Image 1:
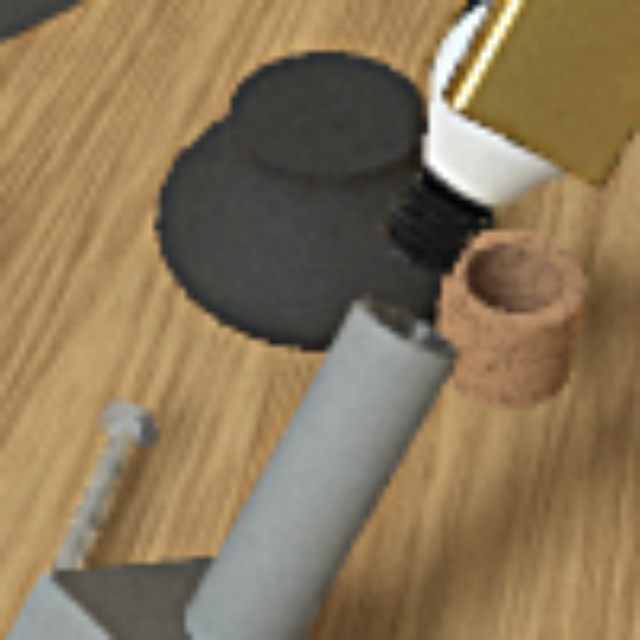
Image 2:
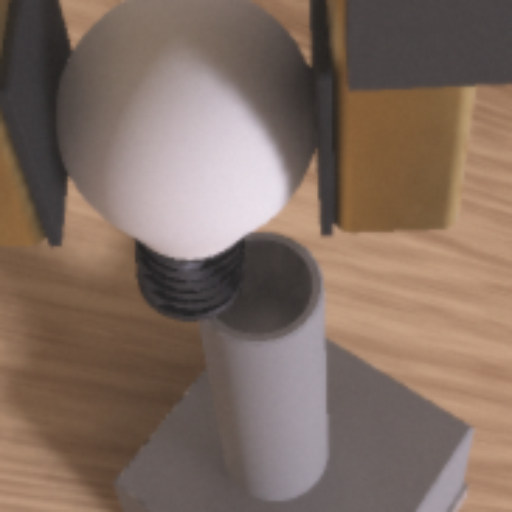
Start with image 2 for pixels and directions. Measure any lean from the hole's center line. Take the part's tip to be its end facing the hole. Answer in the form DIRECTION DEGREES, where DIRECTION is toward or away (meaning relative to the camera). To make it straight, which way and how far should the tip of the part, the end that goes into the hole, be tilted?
away 4

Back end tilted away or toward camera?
away

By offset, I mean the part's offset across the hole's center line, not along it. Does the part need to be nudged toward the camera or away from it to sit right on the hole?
Away from it

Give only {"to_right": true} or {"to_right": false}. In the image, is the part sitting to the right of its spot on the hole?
{"to_right": false}

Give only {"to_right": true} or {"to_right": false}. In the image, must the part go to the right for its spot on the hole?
{"to_right": true}

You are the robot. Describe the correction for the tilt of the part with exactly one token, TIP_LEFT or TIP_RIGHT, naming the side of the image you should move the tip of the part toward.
TIP_RIGHT

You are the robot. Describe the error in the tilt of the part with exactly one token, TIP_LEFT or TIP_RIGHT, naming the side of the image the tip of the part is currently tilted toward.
TIP_LEFT

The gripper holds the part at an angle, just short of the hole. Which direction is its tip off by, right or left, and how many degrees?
Left, 5 degrees
